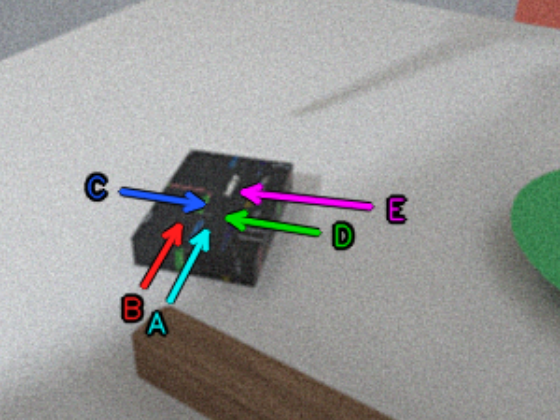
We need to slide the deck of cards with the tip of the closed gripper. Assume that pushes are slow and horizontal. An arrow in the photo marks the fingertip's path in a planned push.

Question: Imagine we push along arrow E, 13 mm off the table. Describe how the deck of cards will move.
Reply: It slides, and turns counterclockwise by about 20° (seen from above).
